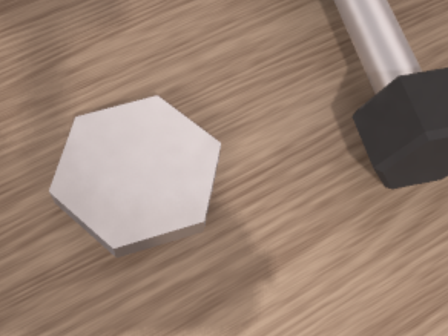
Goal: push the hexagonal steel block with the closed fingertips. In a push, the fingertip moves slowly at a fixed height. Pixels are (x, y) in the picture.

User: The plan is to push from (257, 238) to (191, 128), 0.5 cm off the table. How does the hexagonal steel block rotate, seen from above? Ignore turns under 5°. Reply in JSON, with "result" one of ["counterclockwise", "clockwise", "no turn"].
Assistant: {"result": "counterclockwise"}

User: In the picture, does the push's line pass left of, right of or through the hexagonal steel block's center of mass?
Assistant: Right of it

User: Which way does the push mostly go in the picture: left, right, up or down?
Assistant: up
